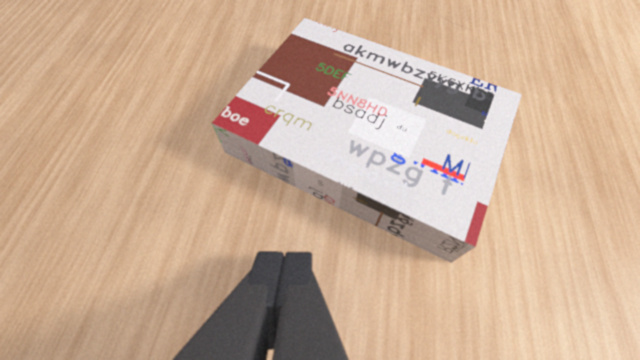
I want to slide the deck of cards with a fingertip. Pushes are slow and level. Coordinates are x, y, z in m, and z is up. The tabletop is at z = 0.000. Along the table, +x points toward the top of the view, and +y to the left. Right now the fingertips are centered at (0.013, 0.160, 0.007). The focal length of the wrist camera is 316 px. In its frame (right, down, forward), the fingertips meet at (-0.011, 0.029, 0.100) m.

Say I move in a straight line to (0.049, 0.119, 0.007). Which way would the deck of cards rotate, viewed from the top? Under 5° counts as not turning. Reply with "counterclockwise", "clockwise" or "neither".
counterclockwise

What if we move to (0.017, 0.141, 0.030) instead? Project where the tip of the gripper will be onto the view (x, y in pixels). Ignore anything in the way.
(349, 232)
